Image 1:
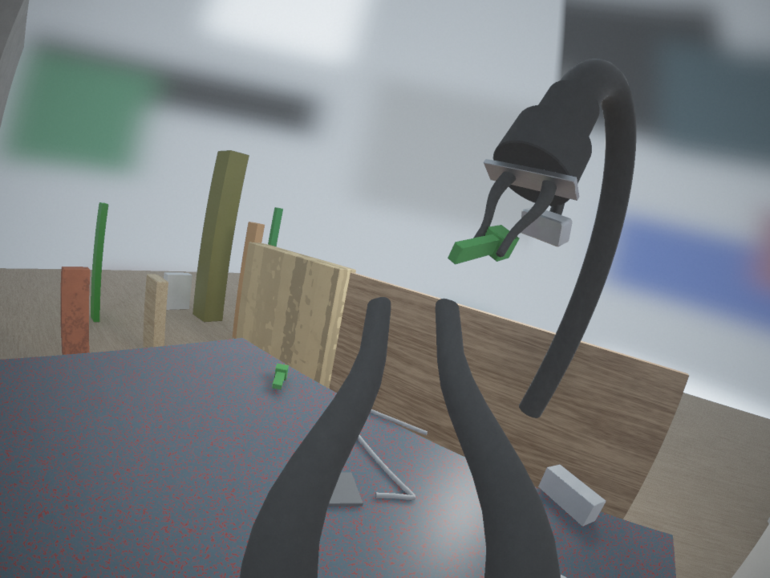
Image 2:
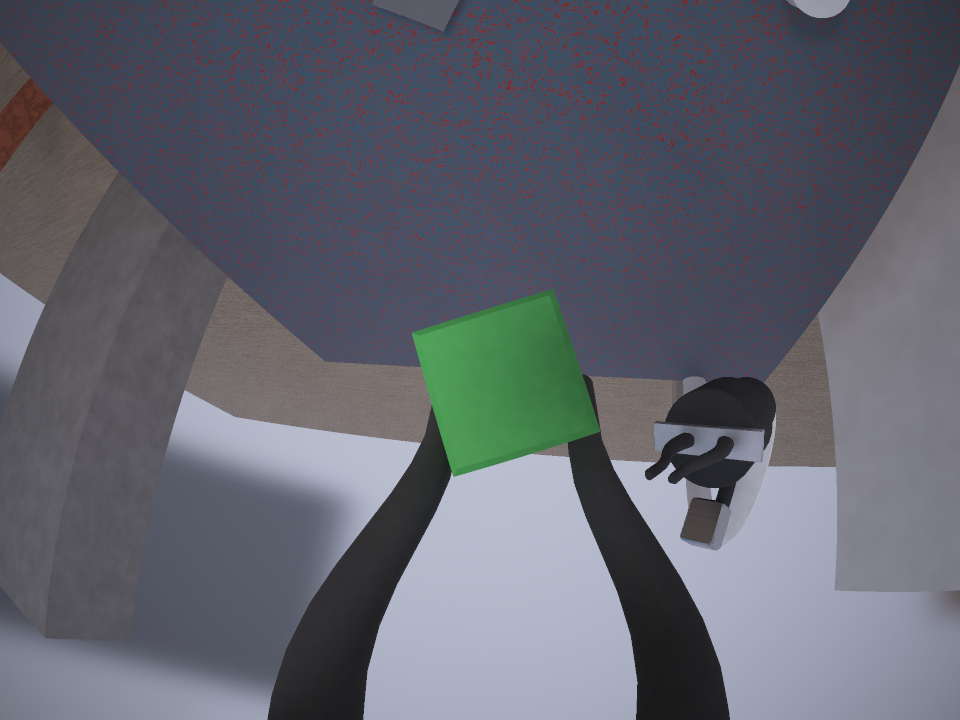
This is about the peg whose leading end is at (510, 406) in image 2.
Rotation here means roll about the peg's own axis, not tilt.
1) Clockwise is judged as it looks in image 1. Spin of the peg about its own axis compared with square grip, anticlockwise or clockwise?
Clockwise

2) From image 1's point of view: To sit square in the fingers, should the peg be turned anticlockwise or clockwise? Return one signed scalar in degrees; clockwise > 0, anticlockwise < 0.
-19

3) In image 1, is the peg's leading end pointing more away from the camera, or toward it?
Toward

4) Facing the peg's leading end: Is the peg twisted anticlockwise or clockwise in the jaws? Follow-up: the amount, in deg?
Clockwise, 19°

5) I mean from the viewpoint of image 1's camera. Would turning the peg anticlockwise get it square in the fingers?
Yes
